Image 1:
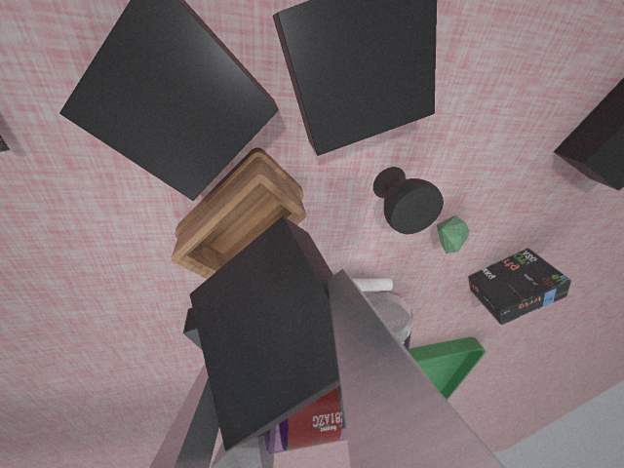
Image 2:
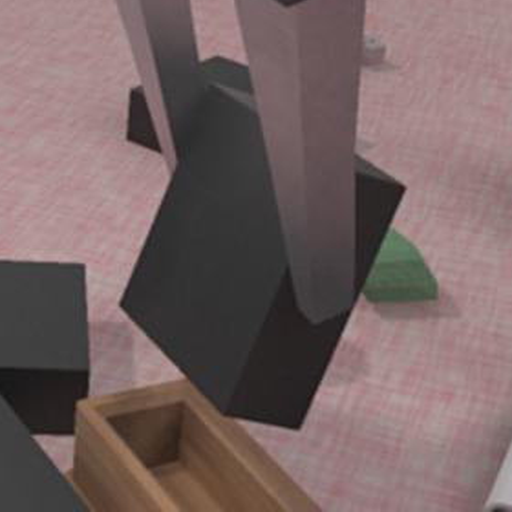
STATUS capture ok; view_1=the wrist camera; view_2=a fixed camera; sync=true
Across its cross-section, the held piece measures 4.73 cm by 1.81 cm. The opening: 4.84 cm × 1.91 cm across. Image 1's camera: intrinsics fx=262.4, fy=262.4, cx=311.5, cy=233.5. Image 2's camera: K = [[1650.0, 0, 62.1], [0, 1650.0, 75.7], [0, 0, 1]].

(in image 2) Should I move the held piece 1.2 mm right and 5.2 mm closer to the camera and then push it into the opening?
No. Swing the held piece's tail end 17° left and 13° closer to the camera, pivoting on its leading end. Roll it 3° counterclockwise, as seen from its tail end. Then make that move, and push it straight in.
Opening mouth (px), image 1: (238, 237)
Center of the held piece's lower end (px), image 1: (250, 262)
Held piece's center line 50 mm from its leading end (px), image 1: (305, 398)
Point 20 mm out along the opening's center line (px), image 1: (237, 268)
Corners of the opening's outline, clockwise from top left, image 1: (185, 258), (260, 188), (292, 215), (221, 277)
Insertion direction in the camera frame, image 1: [-0.20, -0.59, 0.78]
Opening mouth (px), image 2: (200, 463)
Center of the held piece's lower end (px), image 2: (204, 366)
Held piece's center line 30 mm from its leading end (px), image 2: (261, 230)
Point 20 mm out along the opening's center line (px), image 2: (209, 377)
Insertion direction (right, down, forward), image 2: [-0.05, 0.93, 0.37]
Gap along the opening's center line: 19.3 mm
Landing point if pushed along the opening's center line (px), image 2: (196, 448)
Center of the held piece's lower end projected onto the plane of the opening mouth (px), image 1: (249, 232)
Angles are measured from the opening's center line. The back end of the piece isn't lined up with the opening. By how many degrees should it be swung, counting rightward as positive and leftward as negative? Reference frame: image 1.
-17°
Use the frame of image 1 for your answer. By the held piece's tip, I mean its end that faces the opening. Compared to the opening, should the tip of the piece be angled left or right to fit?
Right.
